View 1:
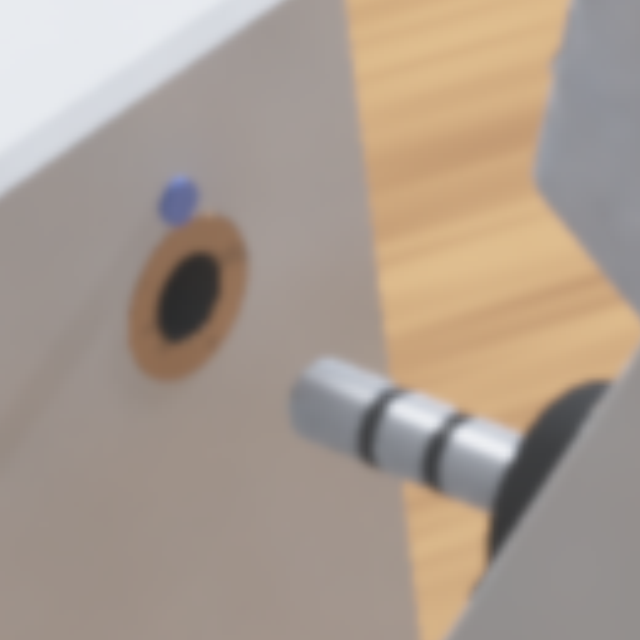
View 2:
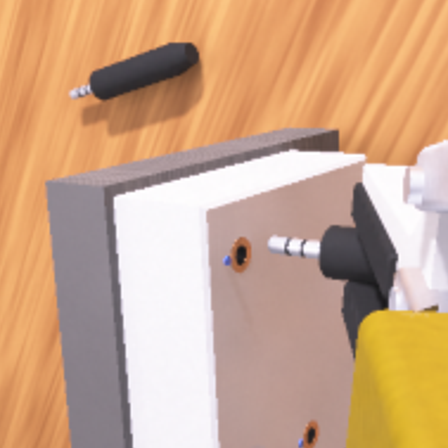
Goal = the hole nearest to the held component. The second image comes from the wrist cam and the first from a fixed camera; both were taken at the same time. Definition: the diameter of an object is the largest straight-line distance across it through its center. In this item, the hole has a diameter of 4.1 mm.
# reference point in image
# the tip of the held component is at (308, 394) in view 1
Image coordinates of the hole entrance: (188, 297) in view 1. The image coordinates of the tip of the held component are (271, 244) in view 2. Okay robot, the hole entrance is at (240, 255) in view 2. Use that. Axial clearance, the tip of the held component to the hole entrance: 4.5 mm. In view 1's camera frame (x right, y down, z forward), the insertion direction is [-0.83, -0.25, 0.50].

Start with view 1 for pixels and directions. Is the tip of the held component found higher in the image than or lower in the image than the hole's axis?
Lower
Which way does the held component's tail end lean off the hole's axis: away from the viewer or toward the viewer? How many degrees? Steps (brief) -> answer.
Tip at (308, 394)
10 mm back along its center line: (491, 469)
If it were straight, that would be at (491, 469)
The difference has a component of 0.0 px toward the viewer
At about 13.51 px/mm, that's 0.0 / 13.51 = 0.0 mm
Its tail end leans asin(0.0 / 10) = 0° that way
Answer: 0°
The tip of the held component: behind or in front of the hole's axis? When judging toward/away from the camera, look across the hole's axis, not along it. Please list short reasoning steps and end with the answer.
View 1: tip at (308, 394), hole at (188, 297)
View 2: tip at (271, 244), hole at (240, 255)
Let g be the gap along the axis, d the offset away from view 1's camera, and s the offset downward in view 1
s ≈ 1.9 mm
In view 1 it looks 6.2 mm out along the axis: 0.8 g + 0.6 d = 6.2
In view 2 it looks -3.0 mm across the axis (down is positive): -0.89 d + 0.45 s = -3.0
Solving: g = 4.5 mm, d = 4.3 mm
Answer: Behind
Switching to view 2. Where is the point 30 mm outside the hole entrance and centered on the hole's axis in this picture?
(375, 273)
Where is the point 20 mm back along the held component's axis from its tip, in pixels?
(359, 255)
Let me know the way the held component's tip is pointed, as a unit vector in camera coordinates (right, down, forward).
[-0.82, -0.10, 0.56]
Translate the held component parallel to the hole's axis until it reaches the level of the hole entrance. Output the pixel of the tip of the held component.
(252, 242)
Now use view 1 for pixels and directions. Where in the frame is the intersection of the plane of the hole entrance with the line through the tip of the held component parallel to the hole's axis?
(226, 362)
